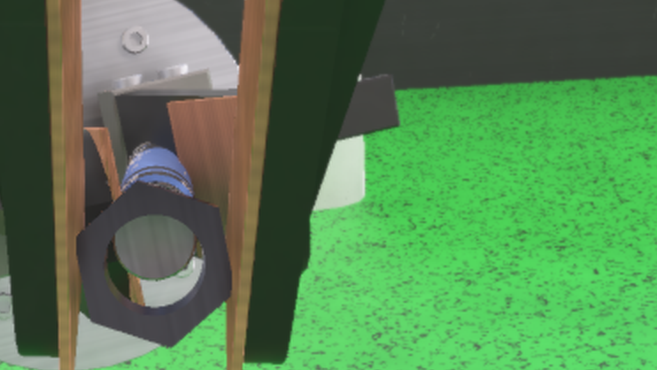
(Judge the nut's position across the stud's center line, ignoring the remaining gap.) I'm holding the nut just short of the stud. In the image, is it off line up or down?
down
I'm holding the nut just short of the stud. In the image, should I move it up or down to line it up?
up
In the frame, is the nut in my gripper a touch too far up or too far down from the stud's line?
down
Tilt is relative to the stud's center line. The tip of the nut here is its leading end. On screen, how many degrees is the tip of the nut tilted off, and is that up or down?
3°, down
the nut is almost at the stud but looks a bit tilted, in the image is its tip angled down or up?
its tip is angled down.
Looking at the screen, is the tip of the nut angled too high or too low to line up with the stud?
Too low
